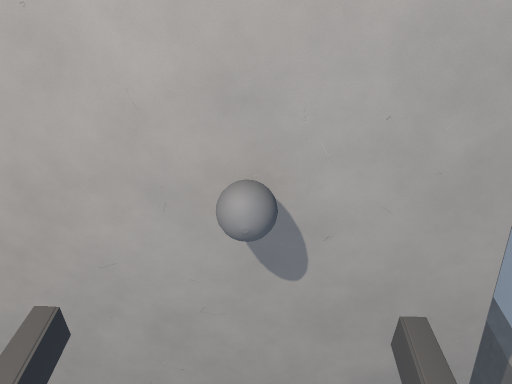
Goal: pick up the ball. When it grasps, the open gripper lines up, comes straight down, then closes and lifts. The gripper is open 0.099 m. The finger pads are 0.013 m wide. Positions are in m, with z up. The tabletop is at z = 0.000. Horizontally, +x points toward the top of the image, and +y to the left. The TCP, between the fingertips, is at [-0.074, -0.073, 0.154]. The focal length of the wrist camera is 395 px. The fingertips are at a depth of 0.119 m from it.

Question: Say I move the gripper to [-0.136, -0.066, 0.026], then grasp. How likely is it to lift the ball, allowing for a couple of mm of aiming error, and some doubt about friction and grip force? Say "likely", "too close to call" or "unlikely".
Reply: too close to call

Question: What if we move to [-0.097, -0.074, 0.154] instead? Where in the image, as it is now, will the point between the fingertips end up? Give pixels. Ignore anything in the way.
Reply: [236, 369]

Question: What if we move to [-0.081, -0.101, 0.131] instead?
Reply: [314, 285]

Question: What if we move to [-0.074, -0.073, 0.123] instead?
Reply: [236, 253]

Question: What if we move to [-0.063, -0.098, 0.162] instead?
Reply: [319, 325]

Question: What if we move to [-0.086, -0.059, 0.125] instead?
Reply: [201, 278]

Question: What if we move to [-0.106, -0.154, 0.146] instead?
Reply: [459, 369]

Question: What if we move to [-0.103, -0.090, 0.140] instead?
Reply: [281, 343]
